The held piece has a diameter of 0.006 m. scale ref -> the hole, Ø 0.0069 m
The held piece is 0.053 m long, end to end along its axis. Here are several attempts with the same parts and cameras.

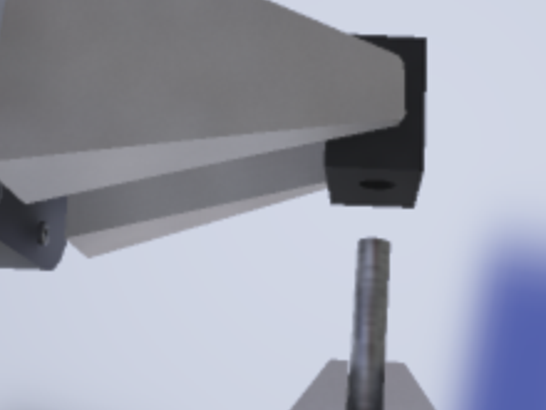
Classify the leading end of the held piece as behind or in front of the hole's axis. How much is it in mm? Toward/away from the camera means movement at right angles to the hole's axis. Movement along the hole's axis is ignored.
0 mm
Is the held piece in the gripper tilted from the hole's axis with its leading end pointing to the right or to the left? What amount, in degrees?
Right, 1°
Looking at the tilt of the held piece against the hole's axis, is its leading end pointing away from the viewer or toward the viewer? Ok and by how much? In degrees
Away, 8°
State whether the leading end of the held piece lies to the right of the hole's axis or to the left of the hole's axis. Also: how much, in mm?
0 mm
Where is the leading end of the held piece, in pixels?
(373, 243)

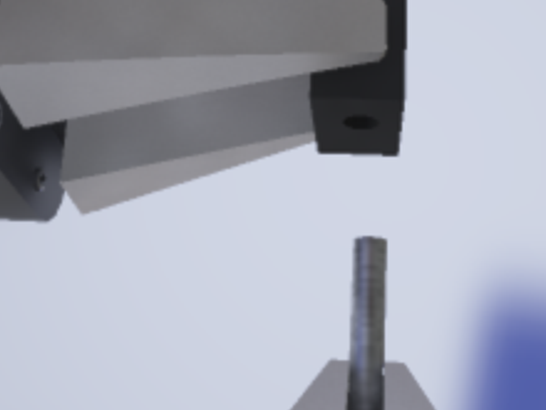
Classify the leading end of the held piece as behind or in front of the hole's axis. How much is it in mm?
In front, 3 mm
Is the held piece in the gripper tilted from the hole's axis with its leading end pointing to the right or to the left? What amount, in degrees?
0°
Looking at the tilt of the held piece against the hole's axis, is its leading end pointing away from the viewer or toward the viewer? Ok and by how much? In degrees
0°
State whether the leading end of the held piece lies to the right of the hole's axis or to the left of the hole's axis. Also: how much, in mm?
Right, 3 mm
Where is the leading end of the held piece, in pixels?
(370, 240)

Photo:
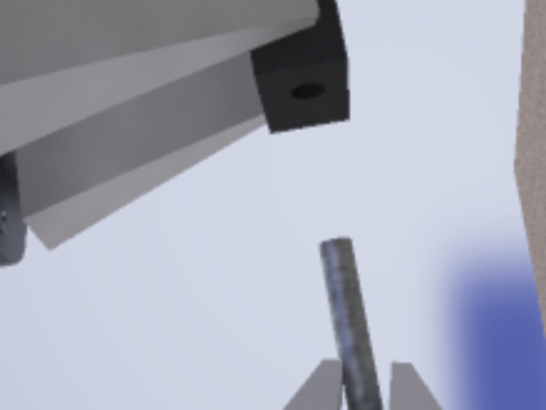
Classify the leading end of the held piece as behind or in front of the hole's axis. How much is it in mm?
0 mm
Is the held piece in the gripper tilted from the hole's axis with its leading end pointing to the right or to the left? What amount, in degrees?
Right, 1°
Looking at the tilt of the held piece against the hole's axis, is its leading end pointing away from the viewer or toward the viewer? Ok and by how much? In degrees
0°
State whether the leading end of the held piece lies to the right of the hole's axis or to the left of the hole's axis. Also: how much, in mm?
0 mm
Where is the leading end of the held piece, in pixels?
(335, 242)

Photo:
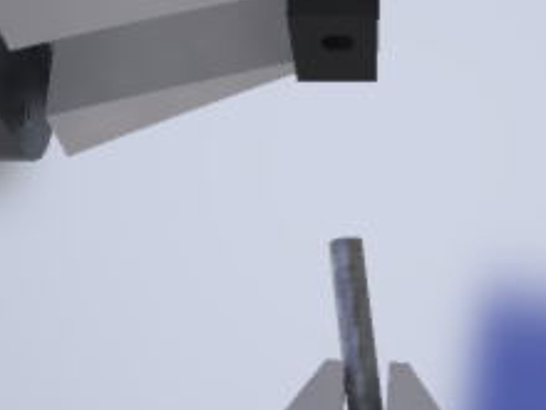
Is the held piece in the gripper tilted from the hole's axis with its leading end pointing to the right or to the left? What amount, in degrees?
Left, 7°
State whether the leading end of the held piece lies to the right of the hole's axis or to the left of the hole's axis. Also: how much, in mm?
Right, 2 mm
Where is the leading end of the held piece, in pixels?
(345, 241)

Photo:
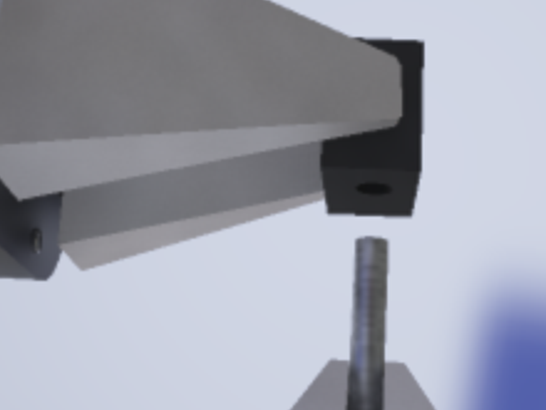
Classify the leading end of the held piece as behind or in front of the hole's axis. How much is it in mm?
0 mm
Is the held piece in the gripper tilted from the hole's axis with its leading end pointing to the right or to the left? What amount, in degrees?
0°
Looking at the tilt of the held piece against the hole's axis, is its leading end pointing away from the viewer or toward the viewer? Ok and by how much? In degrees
0°
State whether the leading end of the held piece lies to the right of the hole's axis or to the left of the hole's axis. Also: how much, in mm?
0 mm
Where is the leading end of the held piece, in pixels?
(371, 241)
